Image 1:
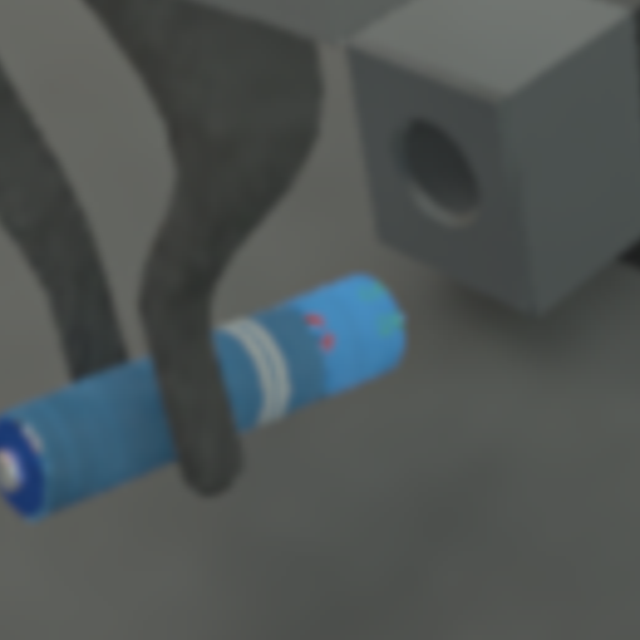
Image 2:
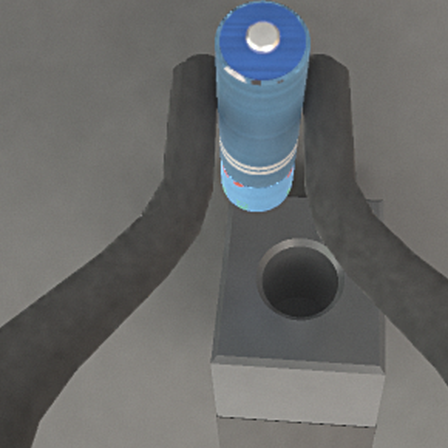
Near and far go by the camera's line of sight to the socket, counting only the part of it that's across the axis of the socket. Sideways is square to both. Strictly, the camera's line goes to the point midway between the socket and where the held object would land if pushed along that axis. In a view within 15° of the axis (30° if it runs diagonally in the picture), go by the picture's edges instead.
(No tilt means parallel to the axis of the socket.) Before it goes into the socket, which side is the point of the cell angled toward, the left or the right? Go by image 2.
It's angled toward the left.
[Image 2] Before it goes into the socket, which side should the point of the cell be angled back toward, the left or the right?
It should be angled back toward the right.
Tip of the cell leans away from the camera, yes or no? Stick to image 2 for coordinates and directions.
Yes
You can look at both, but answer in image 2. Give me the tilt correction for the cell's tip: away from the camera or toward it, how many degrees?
Toward the camera, 13°
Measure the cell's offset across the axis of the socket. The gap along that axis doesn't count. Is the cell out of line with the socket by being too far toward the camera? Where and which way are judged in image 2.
No
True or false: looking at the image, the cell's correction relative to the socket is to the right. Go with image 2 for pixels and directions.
True
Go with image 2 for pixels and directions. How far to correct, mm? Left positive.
-7 mm
